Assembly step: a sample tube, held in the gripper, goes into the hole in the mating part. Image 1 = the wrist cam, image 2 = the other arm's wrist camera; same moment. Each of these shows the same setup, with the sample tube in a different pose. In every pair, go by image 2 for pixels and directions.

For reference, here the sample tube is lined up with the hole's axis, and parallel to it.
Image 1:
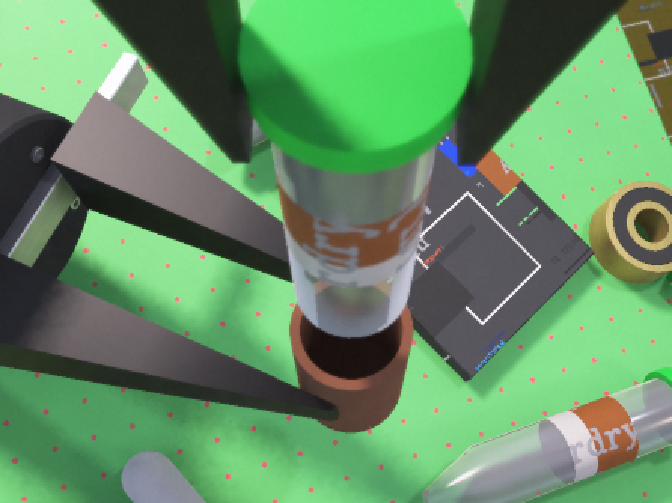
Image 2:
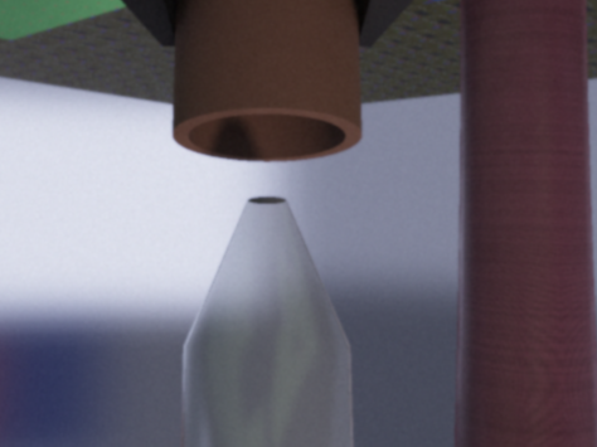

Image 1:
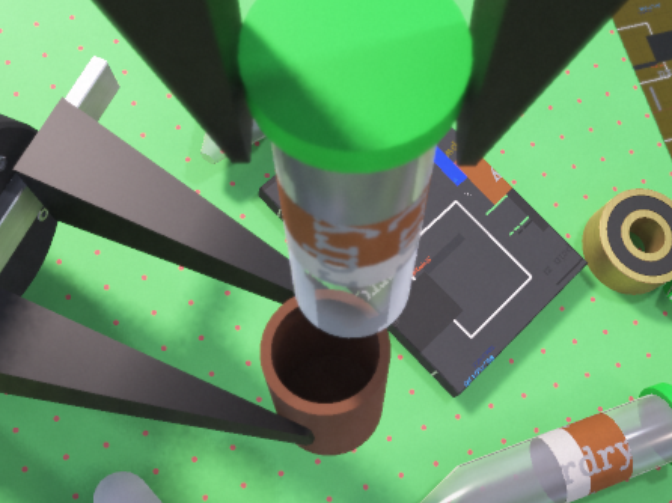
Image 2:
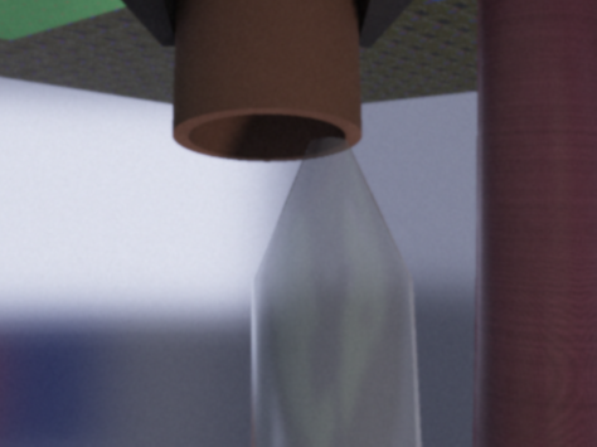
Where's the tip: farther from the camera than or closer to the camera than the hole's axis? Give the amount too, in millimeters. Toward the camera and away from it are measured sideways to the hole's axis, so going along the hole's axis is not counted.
farther, 2.8 mm
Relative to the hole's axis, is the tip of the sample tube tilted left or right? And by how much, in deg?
0 degrees
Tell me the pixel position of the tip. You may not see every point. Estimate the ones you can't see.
[328, 142]
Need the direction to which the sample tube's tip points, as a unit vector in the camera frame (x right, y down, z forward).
[0.00, -0.96, 0.27]

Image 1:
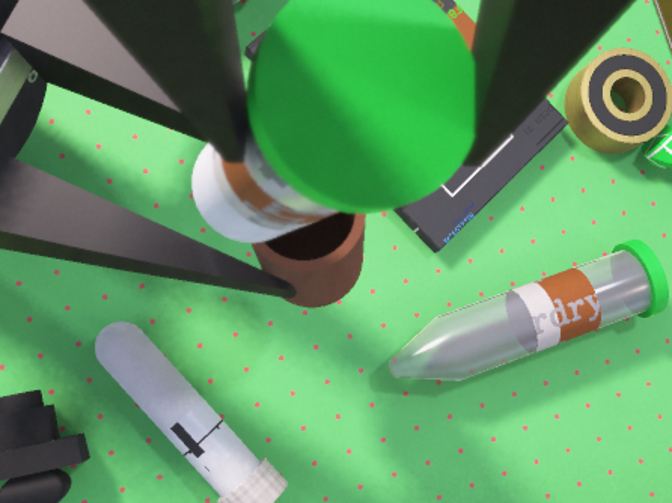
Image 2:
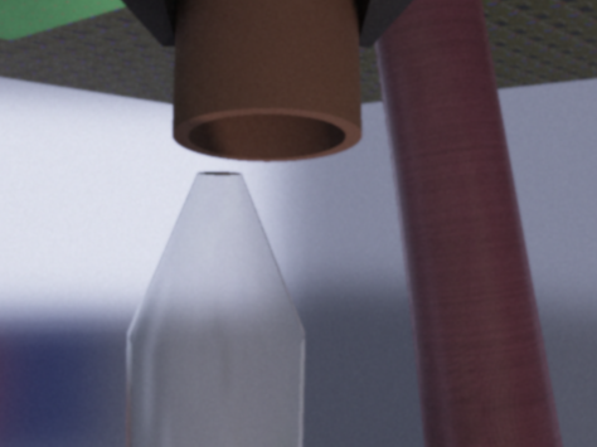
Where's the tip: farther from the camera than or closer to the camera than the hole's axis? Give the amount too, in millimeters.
closer, 16.3 mm
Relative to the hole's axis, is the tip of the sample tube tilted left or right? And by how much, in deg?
right, 1 degree
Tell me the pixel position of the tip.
[219, 173]
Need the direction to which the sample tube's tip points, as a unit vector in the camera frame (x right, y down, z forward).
[0.02, -1.00, -0.06]

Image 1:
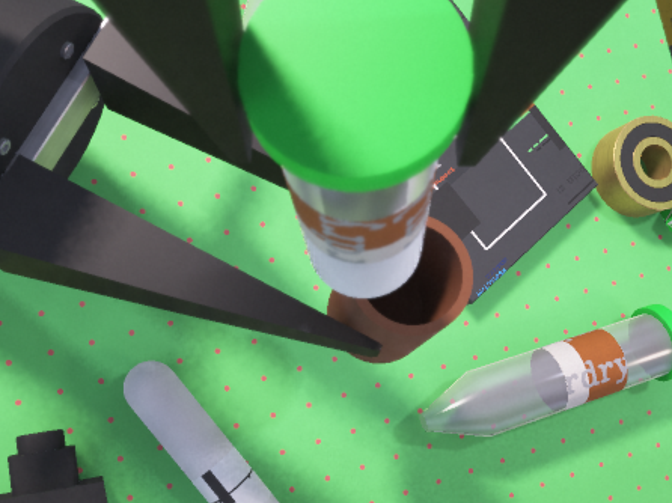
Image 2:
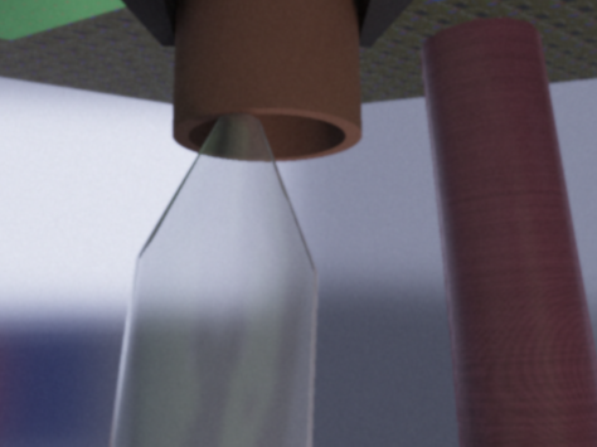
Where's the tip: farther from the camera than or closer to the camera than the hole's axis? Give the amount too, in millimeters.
closer, 11.6 mm
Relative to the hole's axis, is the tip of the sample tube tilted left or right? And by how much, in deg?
right, 4 degrees
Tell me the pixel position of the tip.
[239, 122]
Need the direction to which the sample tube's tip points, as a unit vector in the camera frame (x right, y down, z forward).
[0.06, -0.91, 0.41]
